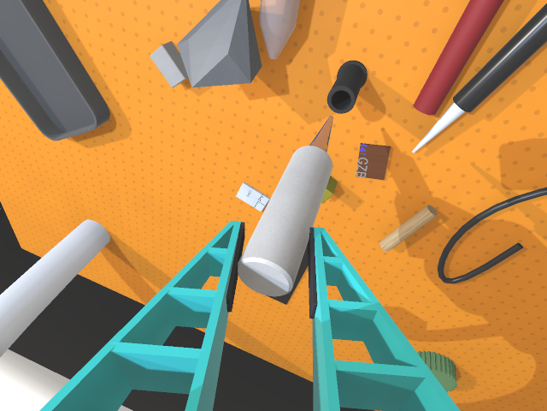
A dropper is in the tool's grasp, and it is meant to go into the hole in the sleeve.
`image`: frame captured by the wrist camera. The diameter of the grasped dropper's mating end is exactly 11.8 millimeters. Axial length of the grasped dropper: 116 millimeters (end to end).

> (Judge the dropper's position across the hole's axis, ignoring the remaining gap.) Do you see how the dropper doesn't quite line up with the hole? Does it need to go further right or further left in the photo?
It needs to go further right.
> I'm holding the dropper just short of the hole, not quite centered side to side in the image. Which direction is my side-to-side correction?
Rightward.
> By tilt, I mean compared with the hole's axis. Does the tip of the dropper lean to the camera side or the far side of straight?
It leans to the camera side, by 4°.
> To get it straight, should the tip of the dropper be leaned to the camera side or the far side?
Lean it 4° to the far side.
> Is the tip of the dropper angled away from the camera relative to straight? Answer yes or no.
no
